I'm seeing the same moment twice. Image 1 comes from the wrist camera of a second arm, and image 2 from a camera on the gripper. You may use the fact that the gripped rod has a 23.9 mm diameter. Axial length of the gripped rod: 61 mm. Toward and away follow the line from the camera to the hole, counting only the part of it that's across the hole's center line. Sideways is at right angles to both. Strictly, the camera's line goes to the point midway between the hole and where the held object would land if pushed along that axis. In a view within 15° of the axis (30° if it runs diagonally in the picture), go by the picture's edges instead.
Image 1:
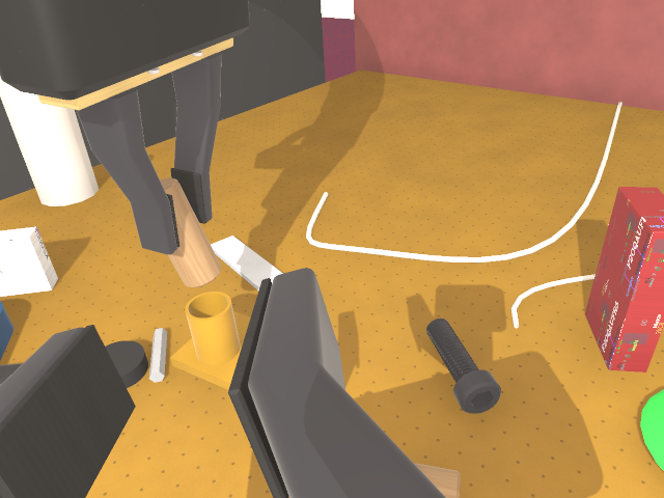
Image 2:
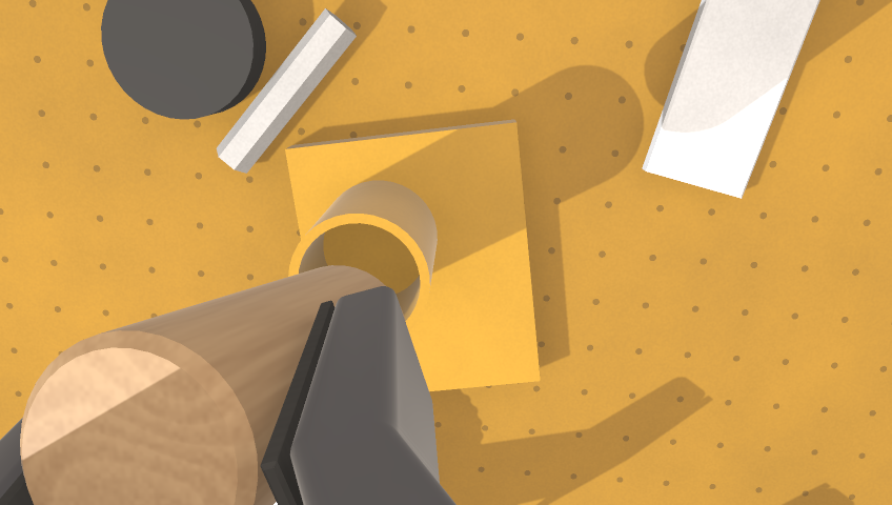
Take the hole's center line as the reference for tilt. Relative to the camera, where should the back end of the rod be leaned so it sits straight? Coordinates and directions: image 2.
Away from the camera

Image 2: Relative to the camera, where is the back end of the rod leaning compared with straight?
Toward the camera

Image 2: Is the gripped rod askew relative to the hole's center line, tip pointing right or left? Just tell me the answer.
Right

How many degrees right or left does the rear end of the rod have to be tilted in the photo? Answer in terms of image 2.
12° right.

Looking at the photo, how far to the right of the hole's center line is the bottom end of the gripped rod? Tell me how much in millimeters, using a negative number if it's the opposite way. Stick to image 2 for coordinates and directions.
1

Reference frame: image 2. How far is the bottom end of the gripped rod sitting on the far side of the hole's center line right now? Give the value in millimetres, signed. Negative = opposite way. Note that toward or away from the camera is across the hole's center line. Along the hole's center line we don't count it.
2

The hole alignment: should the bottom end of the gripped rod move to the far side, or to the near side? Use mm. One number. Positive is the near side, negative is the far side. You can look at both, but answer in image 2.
2
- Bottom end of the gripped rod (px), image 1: [203, 275]
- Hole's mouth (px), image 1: [208, 305]
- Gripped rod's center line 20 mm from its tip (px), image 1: [189, 249]
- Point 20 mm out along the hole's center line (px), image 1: [202, 279]
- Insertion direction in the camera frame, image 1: [0.05, 0.85, 0.53]
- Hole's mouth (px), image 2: [359, 282]
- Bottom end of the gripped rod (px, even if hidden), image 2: [341, 333]
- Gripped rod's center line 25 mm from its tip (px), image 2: [284, 368]
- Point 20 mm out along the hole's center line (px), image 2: [342, 318]
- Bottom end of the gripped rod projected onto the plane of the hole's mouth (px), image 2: [360, 291]
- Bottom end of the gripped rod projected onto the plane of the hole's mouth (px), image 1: [210, 306]

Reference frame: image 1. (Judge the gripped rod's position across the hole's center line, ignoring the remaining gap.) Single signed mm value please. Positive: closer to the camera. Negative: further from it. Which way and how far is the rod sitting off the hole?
1
